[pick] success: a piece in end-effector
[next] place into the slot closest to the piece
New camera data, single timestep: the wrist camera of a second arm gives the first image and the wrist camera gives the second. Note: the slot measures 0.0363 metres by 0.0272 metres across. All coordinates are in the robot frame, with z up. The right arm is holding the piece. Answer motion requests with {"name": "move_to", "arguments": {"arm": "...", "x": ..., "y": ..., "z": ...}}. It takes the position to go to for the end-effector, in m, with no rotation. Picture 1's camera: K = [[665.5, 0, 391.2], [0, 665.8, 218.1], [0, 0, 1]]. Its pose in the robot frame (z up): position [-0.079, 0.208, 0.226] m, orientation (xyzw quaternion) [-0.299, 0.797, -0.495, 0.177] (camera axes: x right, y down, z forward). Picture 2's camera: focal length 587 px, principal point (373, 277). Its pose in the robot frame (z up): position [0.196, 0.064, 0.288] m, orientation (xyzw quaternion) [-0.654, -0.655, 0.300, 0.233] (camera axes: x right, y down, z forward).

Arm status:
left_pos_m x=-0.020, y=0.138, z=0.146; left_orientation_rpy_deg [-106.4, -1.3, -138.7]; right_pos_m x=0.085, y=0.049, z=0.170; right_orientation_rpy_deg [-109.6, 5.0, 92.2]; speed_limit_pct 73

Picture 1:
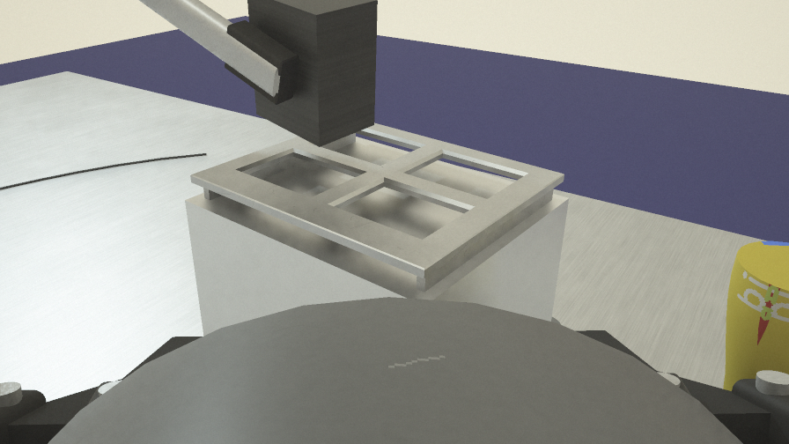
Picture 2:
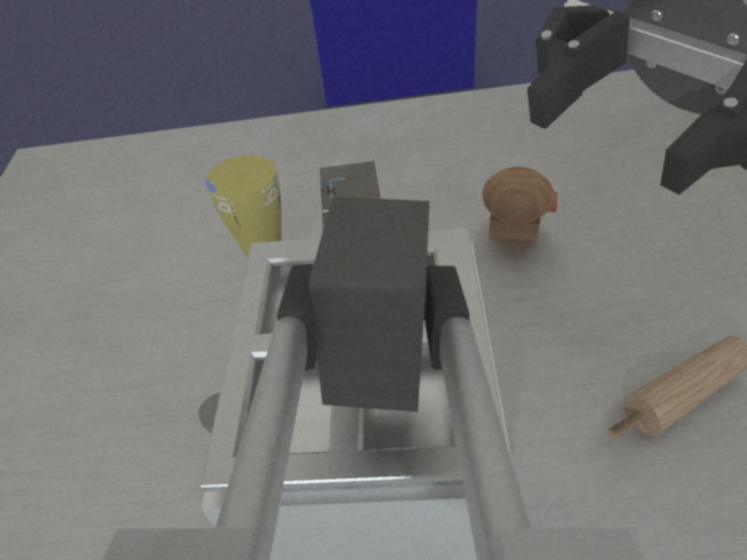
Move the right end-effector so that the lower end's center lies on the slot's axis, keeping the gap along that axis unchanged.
{"name": "move_to", "arguments": {"arm": "right", "x": 0.085, "y": 0.057, "z": 0.170}}

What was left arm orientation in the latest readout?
[-106.4, -1.3, -138.7]

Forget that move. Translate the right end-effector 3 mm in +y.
{"name": "move_to", "arguments": {"arm": "right", "x": 0.085, "y": 0.052, "z": 0.170}}
